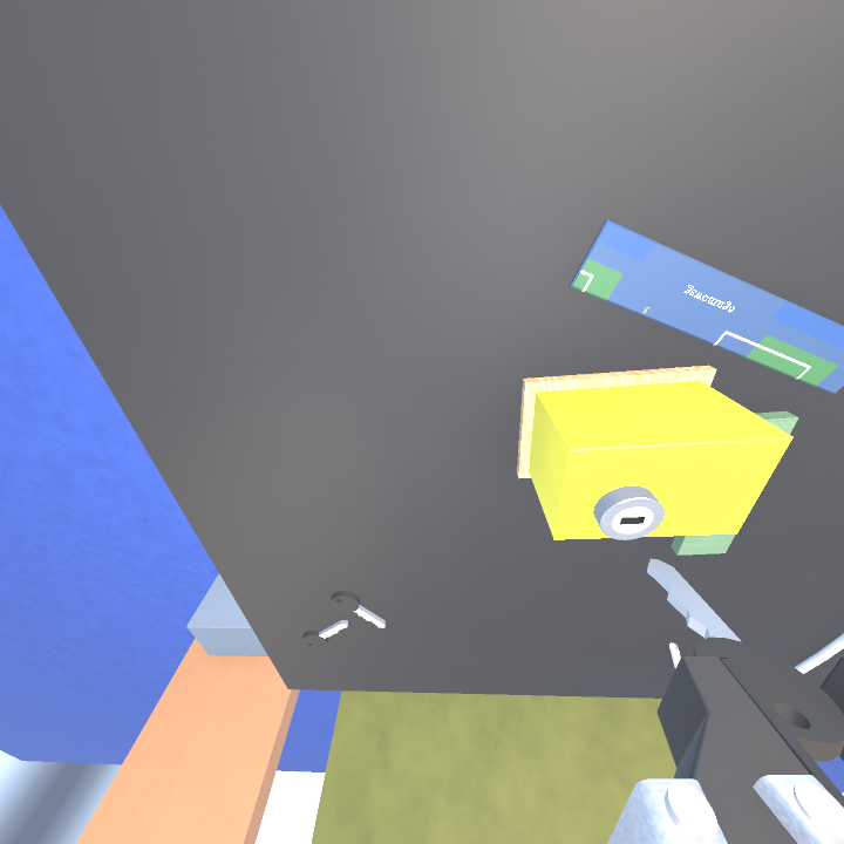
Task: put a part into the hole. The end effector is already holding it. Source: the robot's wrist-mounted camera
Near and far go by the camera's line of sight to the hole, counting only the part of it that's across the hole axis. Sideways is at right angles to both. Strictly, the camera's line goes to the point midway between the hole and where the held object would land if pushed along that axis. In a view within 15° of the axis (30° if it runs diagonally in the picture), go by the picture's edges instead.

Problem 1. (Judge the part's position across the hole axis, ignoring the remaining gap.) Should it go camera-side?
Yes.
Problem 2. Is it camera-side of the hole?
No.
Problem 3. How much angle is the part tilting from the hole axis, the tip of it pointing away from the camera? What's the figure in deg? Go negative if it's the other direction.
19.9
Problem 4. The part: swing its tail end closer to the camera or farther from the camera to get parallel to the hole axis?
farther
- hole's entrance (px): [632, 520]
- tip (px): [653, 563]
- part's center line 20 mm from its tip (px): [697, 615]
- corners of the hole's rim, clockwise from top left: [621, 517], [645, 516], [642, 523], [619, 524]
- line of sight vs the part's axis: 39.8°
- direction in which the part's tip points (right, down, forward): [0.16, -0.20, 0.97]
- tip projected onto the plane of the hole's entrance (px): [630, 526]
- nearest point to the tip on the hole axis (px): [656, 557]
